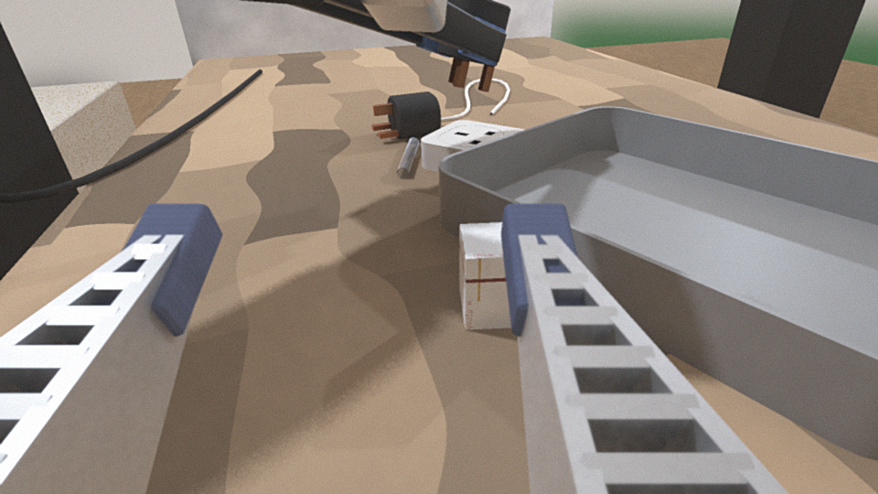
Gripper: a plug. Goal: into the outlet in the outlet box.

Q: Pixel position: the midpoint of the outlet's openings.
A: [470, 135]

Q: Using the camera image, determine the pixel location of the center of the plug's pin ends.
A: [461, 86]

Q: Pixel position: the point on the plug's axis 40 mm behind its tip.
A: [476, 19]

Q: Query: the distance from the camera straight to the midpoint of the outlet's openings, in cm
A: 34.7 cm

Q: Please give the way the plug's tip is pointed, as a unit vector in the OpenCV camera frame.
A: [-0.21, 0.90, 0.39]

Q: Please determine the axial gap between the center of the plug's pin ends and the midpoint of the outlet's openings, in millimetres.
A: 36.6 mm

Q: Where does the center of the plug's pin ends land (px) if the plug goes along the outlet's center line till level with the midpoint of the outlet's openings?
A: [461, 141]

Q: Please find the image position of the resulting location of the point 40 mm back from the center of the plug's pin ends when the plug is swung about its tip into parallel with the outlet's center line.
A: [461, 18]

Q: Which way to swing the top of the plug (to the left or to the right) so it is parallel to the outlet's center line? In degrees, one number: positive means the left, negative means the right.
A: 13.2

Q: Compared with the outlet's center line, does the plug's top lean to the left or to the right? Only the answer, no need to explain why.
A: Right

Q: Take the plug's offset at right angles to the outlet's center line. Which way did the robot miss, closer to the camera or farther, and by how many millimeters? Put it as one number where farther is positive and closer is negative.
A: -11.7 mm

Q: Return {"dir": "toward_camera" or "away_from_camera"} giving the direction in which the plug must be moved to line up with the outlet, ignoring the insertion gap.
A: {"dir": "away_from_camera"}

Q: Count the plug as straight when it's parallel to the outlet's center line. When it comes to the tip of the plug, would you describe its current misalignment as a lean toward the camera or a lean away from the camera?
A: Toward

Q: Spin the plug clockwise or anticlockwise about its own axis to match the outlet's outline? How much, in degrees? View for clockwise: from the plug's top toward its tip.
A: Anticlockwise, 19.5 deg
